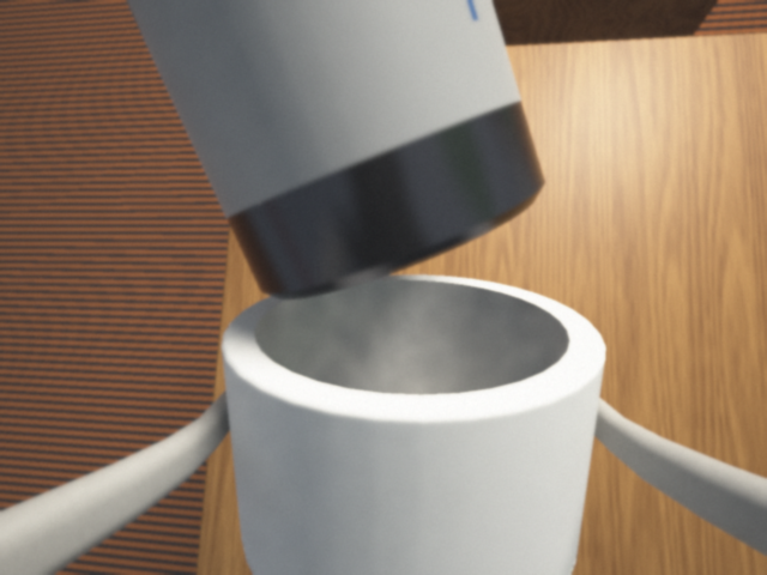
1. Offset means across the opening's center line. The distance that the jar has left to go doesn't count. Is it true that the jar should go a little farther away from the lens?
No

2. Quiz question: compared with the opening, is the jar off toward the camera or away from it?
Away from it

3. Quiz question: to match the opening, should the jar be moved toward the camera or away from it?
Toward it

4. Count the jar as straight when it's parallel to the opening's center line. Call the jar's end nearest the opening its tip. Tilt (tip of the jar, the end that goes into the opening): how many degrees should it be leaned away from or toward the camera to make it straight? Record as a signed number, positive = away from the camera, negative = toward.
1.7°

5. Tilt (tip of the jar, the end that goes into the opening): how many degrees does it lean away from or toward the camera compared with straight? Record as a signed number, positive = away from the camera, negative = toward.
-1.7°

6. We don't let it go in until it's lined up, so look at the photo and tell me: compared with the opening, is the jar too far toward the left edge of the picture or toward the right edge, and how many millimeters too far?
Toward the left edge, 2 mm

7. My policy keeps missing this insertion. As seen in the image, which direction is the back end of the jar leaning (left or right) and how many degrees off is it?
Left, 21.2 degrees

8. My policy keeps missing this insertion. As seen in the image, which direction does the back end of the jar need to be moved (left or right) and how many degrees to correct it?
Right, 21.2 degrees
